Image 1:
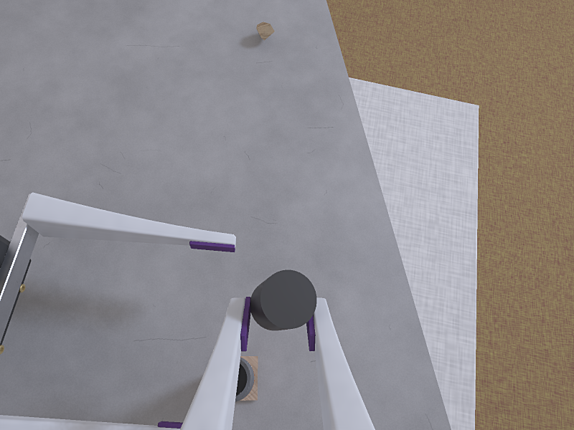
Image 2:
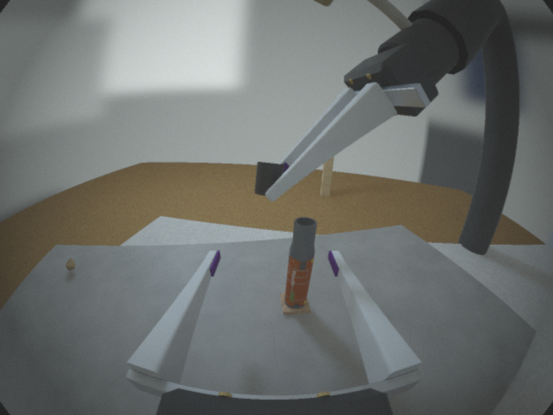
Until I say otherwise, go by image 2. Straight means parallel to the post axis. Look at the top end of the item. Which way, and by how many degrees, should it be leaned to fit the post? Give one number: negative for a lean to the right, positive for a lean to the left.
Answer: +3°

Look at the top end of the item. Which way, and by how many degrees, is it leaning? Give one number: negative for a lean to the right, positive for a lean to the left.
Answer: -3°

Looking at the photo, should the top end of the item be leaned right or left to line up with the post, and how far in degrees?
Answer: Left, 3°

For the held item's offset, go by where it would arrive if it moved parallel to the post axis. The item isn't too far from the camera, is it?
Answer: Yes, it is.

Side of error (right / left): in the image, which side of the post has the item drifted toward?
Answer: Left

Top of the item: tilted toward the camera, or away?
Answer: Away
